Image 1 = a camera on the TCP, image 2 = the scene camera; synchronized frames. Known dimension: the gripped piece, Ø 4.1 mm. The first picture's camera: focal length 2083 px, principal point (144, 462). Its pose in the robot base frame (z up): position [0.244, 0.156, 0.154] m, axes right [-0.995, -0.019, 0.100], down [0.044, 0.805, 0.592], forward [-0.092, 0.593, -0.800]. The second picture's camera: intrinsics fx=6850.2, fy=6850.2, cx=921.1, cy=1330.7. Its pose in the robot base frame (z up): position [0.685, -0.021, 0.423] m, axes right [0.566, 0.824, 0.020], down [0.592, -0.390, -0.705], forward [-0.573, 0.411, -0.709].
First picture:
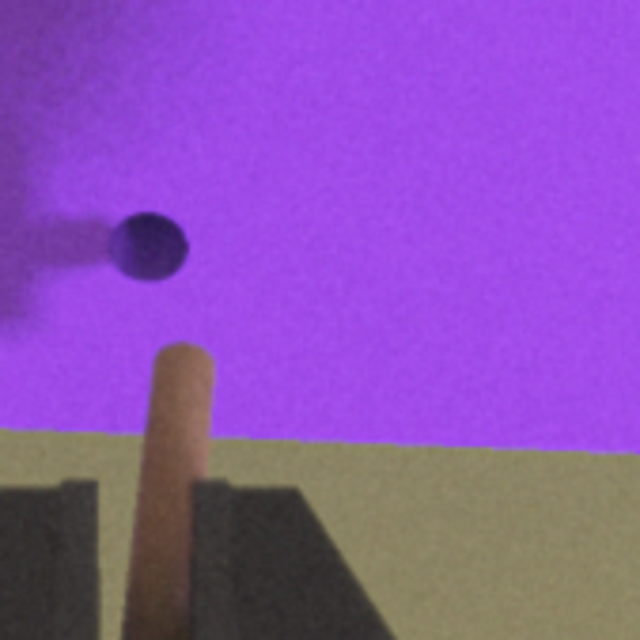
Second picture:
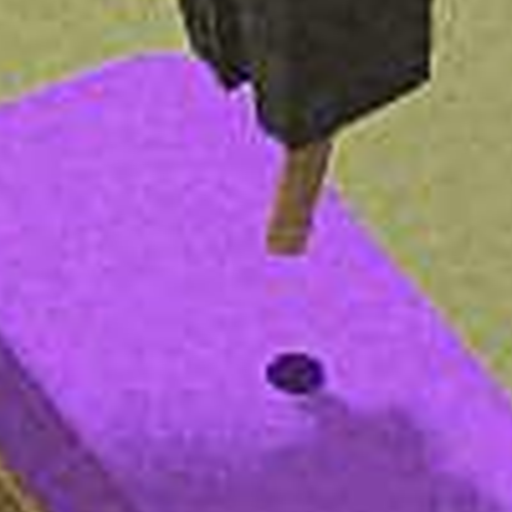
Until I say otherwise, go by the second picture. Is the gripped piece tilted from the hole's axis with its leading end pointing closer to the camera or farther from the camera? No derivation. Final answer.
Closer
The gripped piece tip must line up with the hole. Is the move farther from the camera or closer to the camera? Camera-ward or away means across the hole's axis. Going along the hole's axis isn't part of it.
Closer
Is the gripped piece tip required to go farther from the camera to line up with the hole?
No
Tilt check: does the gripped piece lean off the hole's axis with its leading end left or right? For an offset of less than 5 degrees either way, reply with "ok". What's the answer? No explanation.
Left
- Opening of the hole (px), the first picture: (148, 247)
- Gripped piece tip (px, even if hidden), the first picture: (184, 360)
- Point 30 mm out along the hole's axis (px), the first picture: (127, 514)
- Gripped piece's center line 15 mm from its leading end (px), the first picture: (167, 534)
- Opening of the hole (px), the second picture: (296, 373)
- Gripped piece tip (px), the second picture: (284, 245)
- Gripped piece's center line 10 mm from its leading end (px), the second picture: (304, 162)
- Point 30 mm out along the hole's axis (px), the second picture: (305, 132)
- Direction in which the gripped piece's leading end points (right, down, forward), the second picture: [-0.25, 0.64, 0.72]
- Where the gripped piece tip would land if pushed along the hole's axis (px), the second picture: (280, 354)
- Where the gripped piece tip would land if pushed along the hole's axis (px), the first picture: (189, 249)
